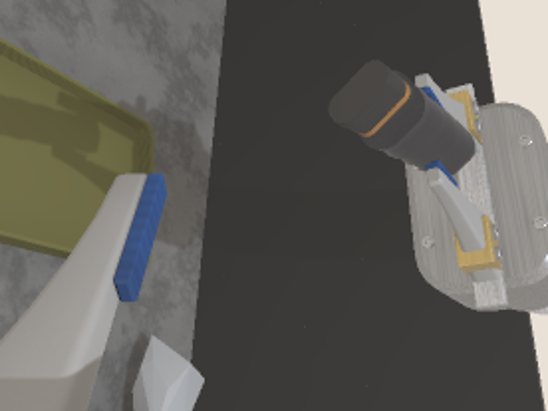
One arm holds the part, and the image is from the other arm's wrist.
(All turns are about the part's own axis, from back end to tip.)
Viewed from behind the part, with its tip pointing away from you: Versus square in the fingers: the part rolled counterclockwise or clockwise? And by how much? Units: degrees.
32° clockwise
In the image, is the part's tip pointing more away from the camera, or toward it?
toward
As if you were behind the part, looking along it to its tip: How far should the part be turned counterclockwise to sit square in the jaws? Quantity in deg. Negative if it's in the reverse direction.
32
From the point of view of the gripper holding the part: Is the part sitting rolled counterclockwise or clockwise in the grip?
clockwise
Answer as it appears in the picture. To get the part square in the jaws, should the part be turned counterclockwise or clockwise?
clockwise
